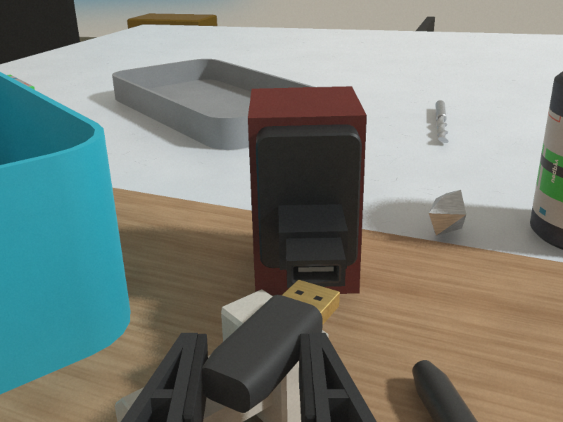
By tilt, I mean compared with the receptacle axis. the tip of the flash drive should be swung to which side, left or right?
left
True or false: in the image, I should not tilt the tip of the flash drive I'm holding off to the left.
False
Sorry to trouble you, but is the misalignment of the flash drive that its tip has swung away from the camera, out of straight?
Yes
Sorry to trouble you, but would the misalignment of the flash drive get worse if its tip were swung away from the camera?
Yes
